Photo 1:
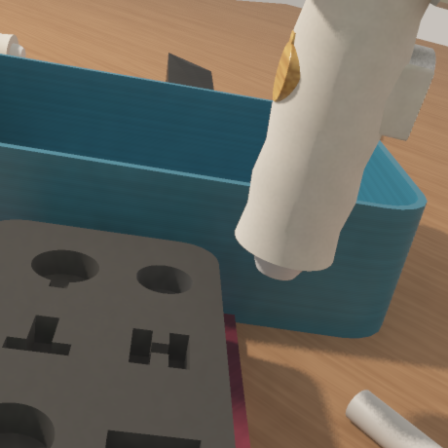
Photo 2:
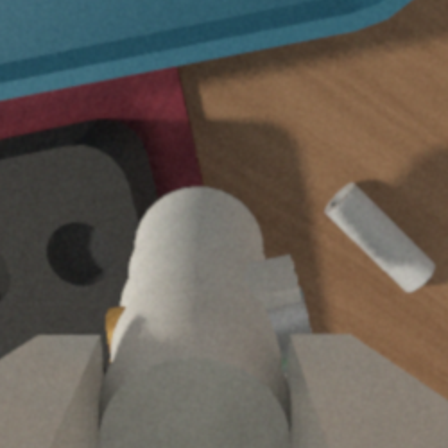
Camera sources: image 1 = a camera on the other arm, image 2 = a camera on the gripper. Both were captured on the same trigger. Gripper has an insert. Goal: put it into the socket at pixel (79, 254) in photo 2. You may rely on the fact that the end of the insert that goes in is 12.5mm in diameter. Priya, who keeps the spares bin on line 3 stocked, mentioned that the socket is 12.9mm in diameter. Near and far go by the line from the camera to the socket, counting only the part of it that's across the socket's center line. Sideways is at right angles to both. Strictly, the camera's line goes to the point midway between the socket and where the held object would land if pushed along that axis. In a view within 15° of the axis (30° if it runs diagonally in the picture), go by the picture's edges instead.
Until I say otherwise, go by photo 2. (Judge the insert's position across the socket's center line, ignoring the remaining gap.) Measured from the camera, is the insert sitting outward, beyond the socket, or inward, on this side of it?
Inward
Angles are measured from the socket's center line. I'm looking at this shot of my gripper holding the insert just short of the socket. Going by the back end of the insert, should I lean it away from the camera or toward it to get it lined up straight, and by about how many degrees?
Away from the camera, 2°
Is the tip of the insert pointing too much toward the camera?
No
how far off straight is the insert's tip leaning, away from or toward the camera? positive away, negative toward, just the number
+2°
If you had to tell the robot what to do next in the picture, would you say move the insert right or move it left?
I'd say move it left.
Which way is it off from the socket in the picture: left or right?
Right
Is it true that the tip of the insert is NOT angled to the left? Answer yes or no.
no
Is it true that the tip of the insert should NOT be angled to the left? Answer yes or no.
yes
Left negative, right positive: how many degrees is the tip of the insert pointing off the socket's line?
-3°
